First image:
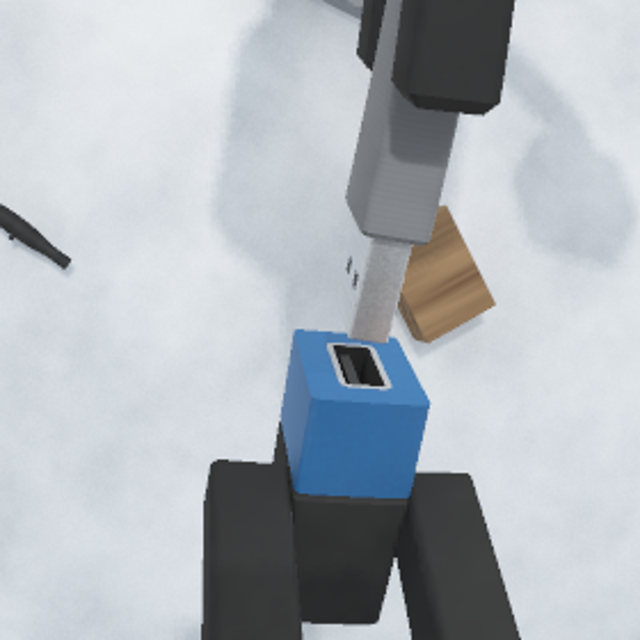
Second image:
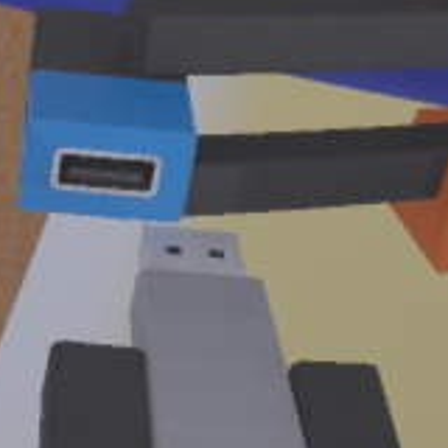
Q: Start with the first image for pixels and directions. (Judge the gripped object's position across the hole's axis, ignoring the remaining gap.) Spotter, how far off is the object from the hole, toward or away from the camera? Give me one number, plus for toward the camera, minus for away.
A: +11 mm

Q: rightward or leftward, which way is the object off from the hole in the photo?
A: leftward

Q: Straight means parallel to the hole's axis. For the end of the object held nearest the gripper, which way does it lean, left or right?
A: right
